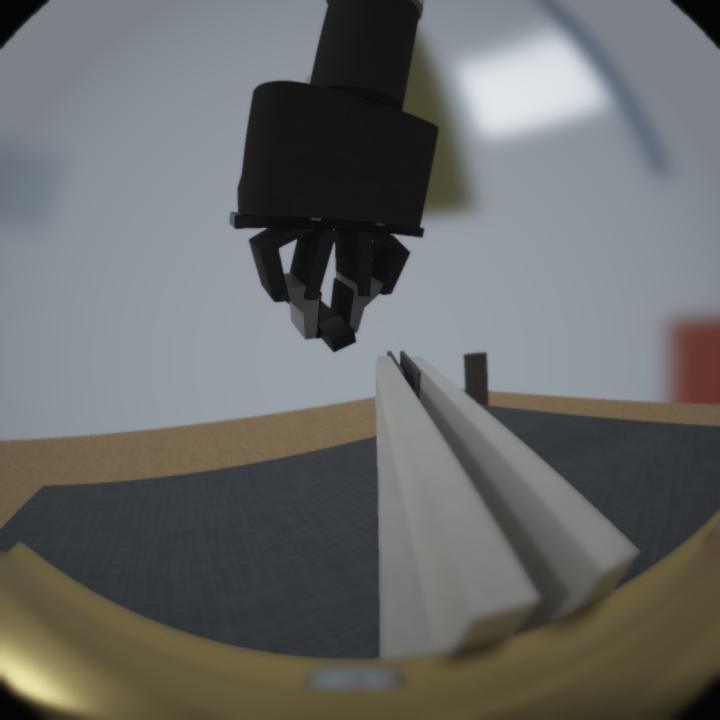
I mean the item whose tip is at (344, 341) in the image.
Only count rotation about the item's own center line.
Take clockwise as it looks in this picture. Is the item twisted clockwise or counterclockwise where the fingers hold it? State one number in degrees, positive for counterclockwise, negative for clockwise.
+18

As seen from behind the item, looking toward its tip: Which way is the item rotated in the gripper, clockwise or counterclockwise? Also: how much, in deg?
Clockwise, 18°

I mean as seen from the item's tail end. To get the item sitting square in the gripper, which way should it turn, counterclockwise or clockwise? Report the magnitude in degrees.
Counterclockwise, 18°
